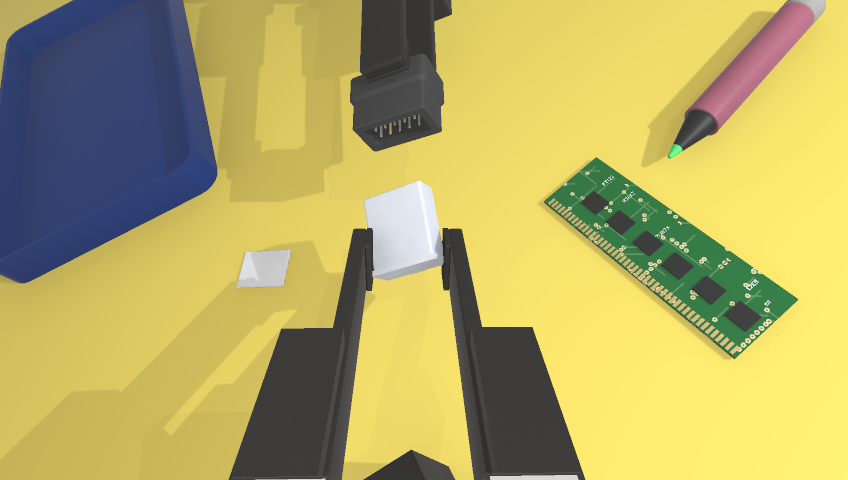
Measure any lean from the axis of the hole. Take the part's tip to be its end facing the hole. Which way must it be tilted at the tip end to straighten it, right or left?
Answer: right
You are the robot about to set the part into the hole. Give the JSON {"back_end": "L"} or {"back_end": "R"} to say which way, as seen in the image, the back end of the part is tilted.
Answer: {"back_end": "R"}
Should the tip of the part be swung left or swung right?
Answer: It should be swung right.
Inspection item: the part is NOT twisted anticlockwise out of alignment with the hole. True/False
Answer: False
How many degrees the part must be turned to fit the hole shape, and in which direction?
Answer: 2° clockwise
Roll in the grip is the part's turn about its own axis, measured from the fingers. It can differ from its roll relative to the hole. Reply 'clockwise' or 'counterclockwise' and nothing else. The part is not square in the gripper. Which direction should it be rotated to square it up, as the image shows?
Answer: clockwise
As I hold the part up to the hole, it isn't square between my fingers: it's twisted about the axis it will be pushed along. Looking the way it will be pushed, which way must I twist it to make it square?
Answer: Clockwise
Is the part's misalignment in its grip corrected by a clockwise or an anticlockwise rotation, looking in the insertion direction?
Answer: Clockwise
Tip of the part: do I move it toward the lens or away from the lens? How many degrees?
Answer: Away from the lens, 8°
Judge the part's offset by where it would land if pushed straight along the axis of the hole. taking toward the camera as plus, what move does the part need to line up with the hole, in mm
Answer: +2.6 mm
